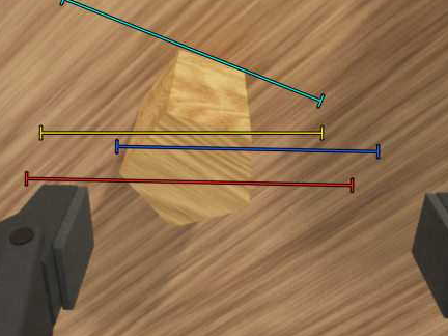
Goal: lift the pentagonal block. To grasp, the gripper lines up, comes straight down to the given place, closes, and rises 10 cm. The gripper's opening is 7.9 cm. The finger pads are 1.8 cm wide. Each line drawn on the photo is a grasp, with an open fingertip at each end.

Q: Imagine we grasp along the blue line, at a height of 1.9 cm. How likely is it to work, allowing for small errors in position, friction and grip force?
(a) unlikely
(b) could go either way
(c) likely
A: c
